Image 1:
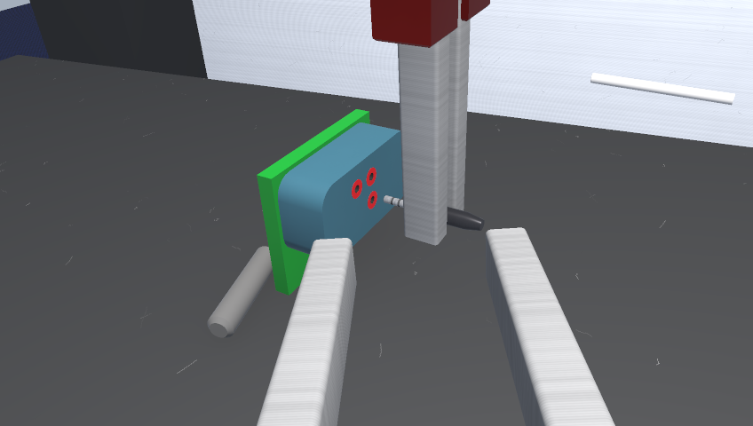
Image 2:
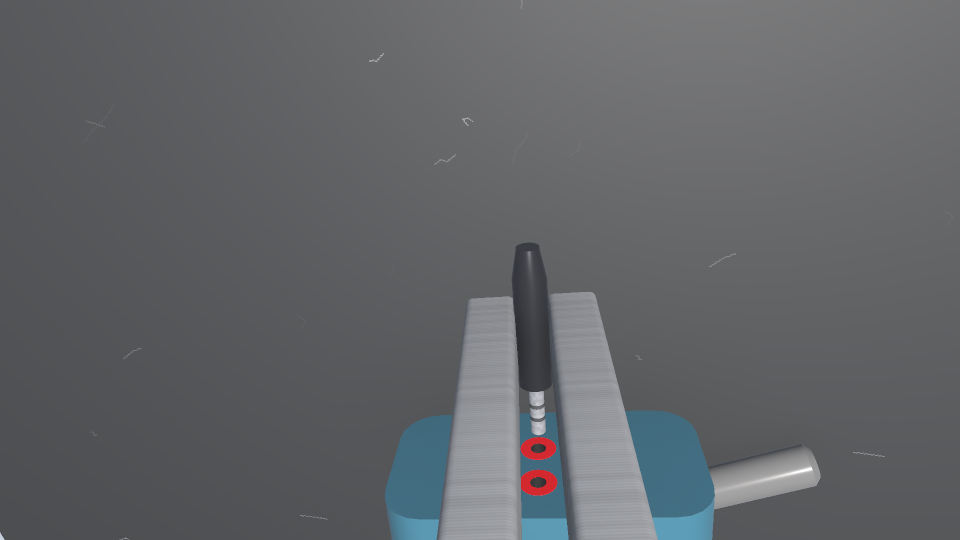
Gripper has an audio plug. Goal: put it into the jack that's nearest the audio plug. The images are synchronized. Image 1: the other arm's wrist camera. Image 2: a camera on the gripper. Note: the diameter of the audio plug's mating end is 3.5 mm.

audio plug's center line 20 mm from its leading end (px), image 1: (423, 209)
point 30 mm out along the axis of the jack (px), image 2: (531, 342)
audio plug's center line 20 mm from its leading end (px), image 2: (534, 360)
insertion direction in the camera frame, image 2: [0.08, 0.91, 0.40]
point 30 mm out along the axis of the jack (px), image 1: (429, 215)
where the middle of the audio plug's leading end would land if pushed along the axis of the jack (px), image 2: (540, 455)
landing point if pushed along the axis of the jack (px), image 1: (371, 195)
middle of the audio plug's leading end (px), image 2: (538, 432)
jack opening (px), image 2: (538, 448)
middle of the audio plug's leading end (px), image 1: (384, 198)
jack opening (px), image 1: (372, 200)
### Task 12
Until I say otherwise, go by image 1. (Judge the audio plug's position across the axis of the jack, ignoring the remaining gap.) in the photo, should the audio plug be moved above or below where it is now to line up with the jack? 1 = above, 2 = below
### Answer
2
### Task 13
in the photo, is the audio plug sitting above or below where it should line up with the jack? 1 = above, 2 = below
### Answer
1
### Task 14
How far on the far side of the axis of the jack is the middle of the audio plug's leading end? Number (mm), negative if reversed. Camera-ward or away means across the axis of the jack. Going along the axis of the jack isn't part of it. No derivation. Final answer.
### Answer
-2.0
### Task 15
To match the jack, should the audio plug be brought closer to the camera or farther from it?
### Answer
Farther
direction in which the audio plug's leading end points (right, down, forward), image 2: [0.08, 0.91, 0.40]
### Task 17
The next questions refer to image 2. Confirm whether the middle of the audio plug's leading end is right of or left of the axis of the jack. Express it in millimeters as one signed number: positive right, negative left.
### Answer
0.3
